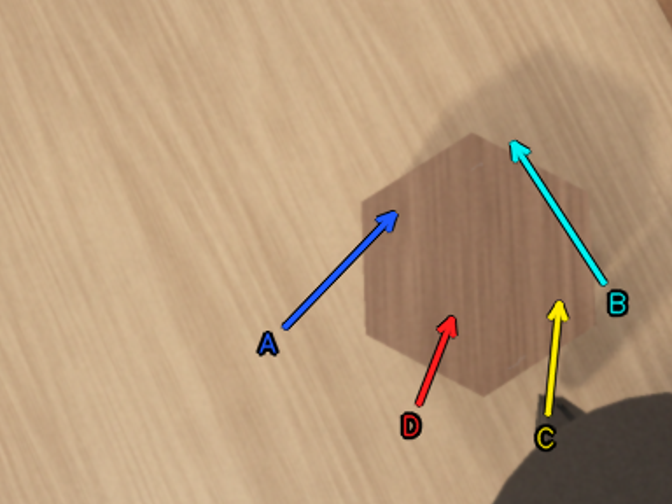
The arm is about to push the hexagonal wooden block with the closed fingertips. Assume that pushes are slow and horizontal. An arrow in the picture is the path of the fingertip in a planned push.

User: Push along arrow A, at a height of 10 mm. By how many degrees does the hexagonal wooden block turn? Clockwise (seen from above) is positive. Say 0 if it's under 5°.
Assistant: 20
